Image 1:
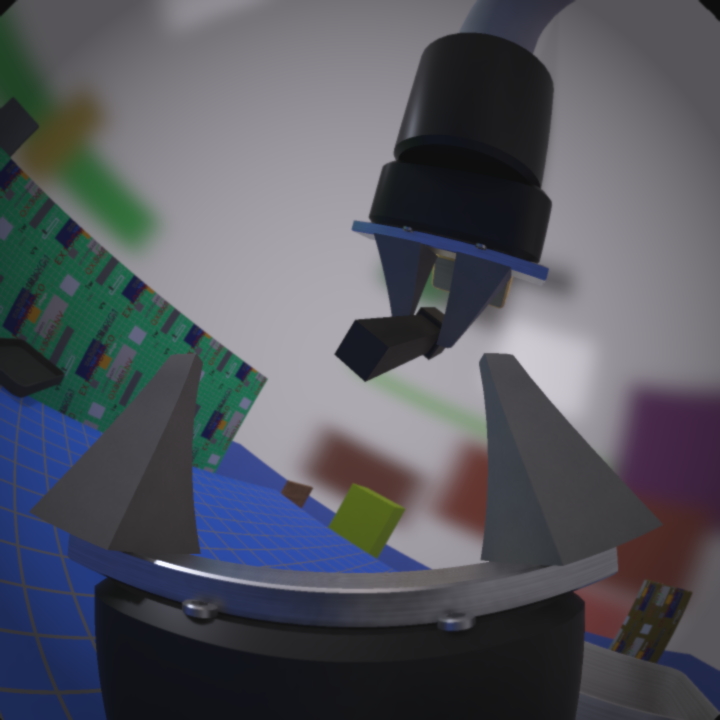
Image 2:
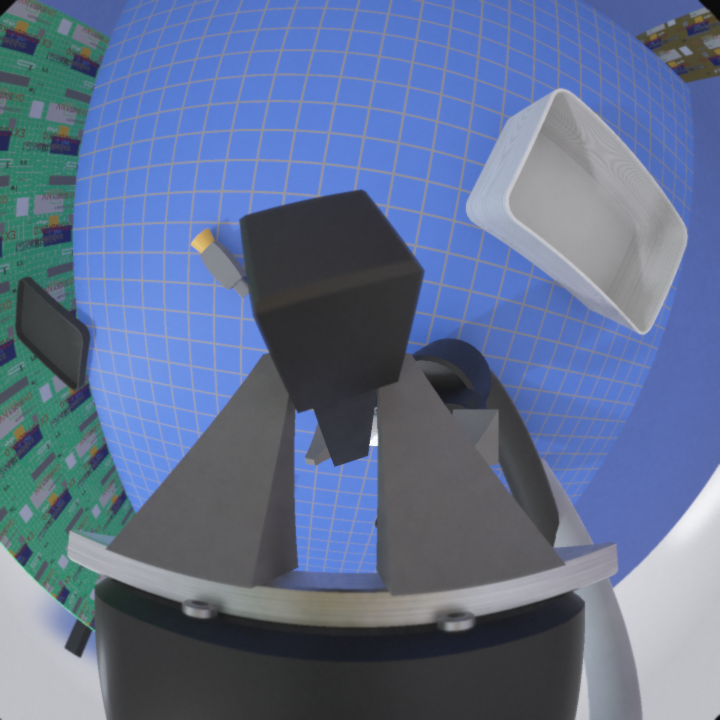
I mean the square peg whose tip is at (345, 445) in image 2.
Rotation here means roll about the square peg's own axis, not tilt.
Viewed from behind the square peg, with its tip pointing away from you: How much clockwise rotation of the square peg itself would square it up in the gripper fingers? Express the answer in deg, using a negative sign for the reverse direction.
19
